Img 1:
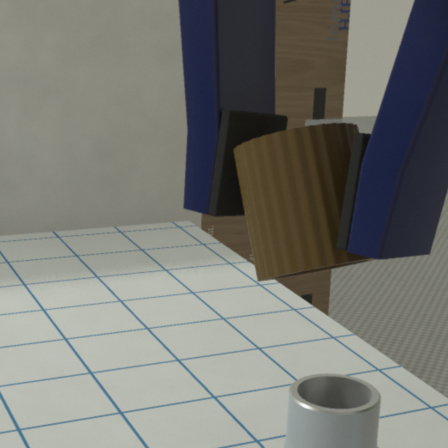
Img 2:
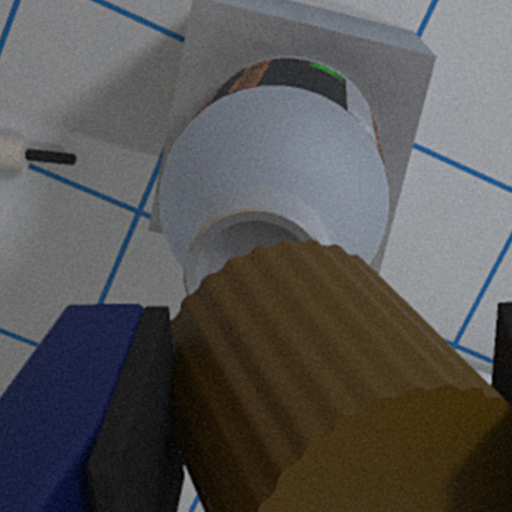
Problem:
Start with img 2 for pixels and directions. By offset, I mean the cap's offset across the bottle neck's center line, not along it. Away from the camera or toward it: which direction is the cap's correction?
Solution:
Away from the camera.
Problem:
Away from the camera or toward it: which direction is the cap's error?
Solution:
Toward the camera.
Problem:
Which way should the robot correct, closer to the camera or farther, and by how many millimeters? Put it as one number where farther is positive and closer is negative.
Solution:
+2.2 mm
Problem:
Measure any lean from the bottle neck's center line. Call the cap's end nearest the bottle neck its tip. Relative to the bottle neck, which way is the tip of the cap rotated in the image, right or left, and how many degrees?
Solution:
Left, 24 degrees
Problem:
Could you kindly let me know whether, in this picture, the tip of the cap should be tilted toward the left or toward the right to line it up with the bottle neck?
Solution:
The tip should be tilted toward the right.
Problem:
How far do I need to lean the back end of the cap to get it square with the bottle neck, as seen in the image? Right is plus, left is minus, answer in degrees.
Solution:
-24°
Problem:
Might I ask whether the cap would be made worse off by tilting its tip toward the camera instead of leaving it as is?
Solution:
Yes
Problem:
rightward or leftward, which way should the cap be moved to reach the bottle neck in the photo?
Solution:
leftward
